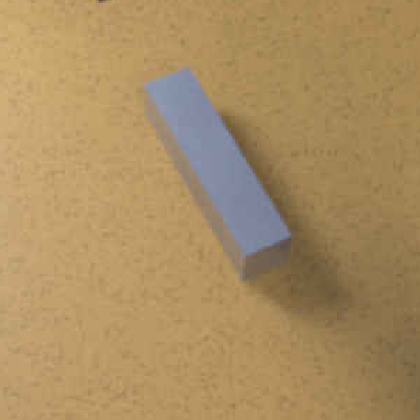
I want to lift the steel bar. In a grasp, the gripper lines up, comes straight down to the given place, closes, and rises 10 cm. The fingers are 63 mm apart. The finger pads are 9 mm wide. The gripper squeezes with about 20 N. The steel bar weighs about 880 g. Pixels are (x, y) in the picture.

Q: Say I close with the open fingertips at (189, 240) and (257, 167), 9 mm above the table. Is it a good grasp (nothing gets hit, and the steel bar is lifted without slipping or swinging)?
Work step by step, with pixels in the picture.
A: Way in: clear.
The fingers overlap it by 21 mm from their tips.
Width at the pads: 36 mm
Once gripped, the pads press on it about 25° from head-on.
Weight: about 880 g
Center of mass: (214, 172), 16 mm horizontally from the middle of where it's gripped
That's more twist than the pads can resist.
Answer: No
